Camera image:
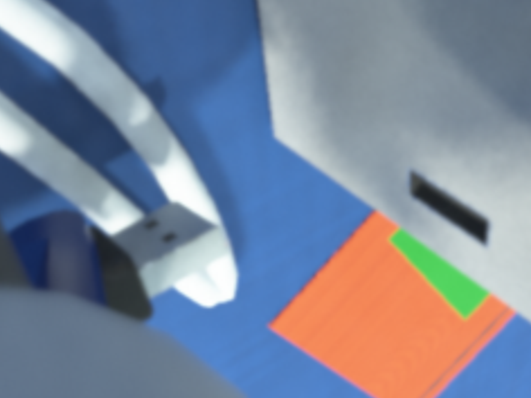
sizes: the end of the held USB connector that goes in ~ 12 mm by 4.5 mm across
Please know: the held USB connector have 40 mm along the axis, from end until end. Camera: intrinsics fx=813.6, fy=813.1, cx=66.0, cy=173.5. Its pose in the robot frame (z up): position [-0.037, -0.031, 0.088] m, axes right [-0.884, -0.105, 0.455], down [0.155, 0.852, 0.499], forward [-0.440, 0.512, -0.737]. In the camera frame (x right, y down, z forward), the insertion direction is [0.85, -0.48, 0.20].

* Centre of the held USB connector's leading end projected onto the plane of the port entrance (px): [352, 135]
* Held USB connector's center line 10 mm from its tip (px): [137, 260]
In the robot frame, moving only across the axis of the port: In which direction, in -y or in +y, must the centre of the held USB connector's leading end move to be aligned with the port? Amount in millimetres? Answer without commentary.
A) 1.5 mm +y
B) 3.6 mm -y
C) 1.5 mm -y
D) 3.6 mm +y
A
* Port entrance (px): [447, 206]
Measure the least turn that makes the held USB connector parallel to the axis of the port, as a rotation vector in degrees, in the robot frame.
[1, -2, 1]
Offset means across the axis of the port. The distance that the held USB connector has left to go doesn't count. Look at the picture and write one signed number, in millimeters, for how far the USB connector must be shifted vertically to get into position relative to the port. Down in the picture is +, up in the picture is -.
+14.2 mm
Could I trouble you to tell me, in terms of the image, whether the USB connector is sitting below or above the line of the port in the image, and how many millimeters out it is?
Above, 14.2 mm
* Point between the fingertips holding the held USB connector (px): [66, 275]
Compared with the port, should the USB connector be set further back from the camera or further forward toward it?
Further forward
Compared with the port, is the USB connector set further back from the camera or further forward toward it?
Further back
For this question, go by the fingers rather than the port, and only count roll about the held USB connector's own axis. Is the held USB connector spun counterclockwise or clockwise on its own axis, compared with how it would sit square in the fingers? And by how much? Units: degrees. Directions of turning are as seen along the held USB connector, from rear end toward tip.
0°
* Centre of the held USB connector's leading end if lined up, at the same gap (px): [285, 310]
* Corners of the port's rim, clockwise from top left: [409, 168], [490, 220], [487, 247], [409, 194]
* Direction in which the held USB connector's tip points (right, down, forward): [0.88, -0.44, 0.18]
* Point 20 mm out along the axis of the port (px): [319, 288]
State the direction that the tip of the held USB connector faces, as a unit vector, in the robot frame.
[-0.93, -0.38, 0.04]
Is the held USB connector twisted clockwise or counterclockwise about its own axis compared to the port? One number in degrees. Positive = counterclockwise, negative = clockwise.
19
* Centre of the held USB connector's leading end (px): [202, 225]
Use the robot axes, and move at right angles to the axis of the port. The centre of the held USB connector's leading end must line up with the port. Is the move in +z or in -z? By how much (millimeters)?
16.5 mm +z
